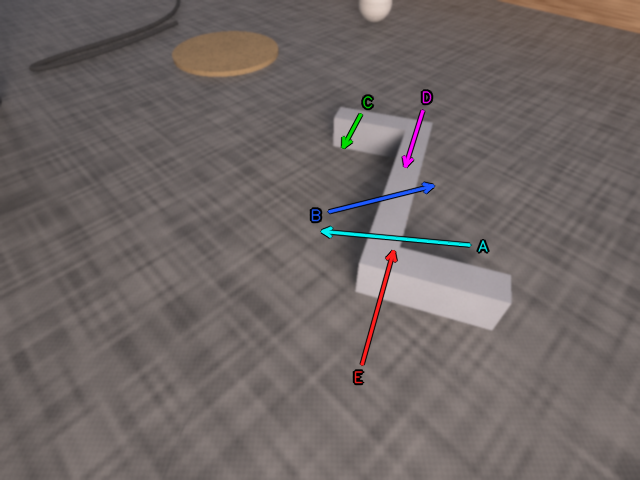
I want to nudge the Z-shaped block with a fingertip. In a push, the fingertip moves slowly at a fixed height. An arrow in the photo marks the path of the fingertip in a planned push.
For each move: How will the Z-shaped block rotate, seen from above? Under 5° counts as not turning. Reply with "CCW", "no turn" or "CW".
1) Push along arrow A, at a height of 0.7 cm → CW
